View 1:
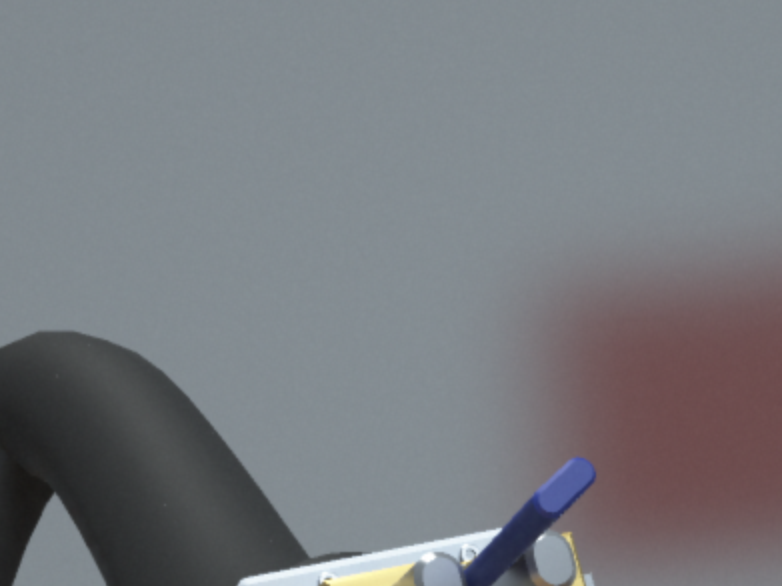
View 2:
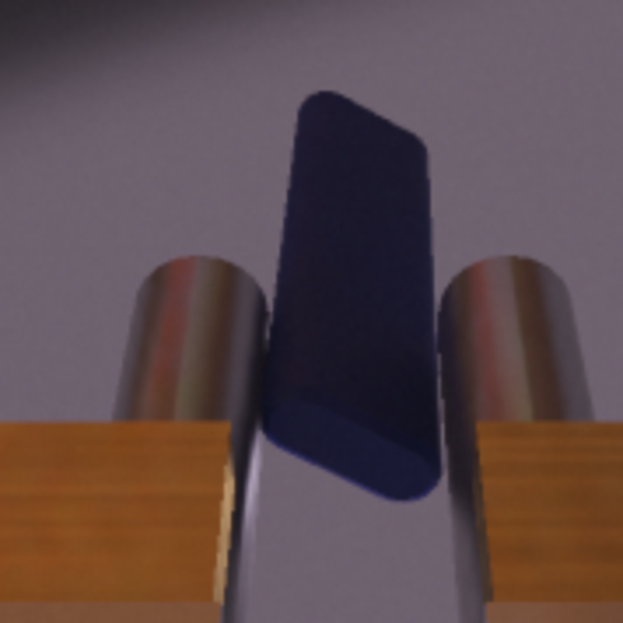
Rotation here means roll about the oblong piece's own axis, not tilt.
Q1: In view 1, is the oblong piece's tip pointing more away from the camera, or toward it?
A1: toward

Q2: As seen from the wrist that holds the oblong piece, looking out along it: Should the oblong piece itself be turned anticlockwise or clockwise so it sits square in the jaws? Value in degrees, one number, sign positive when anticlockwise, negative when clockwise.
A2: 30

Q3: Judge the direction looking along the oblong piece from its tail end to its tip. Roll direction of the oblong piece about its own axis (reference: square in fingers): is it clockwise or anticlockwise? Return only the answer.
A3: clockwise

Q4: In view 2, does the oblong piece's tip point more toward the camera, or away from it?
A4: away

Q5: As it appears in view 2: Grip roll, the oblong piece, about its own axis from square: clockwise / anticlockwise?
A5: clockwise

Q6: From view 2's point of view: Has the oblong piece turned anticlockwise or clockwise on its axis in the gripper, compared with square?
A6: clockwise
